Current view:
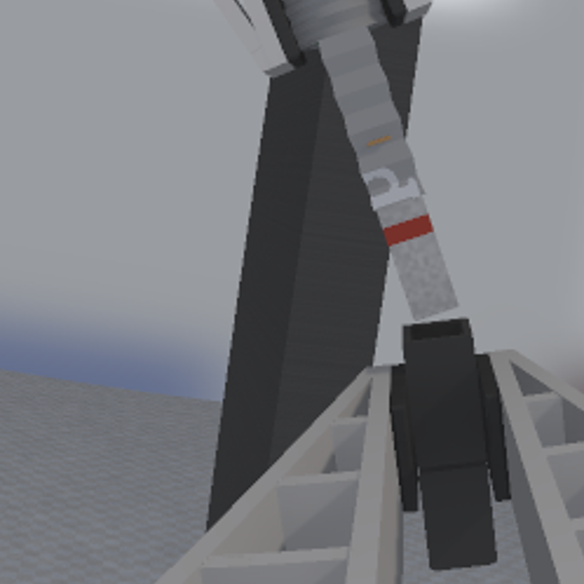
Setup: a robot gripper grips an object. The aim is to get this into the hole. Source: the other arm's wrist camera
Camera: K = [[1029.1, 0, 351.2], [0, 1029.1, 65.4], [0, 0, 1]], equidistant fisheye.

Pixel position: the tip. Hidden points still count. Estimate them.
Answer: (434, 308)
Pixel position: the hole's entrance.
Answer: (436, 330)
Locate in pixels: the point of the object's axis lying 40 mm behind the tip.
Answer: (352, 64)
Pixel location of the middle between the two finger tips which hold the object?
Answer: (348, 41)
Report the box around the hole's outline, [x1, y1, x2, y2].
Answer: [412, 320, 461, 340]
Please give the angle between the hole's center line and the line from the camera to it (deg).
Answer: 78°
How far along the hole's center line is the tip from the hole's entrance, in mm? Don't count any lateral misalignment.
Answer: 3.1 mm
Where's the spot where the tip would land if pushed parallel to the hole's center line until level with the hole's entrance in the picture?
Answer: (436, 326)
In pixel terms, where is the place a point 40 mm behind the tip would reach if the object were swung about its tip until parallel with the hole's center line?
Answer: (402, 52)
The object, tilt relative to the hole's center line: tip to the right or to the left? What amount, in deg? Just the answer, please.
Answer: right, 11°
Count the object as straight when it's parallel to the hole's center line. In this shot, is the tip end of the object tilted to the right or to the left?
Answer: It's tilted to the right.
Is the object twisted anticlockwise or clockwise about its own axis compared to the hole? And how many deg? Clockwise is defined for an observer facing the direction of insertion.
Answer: anticlockwise, 3°
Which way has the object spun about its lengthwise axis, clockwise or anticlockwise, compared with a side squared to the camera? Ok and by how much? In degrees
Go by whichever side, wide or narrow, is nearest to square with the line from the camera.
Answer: anticlockwise, 1°
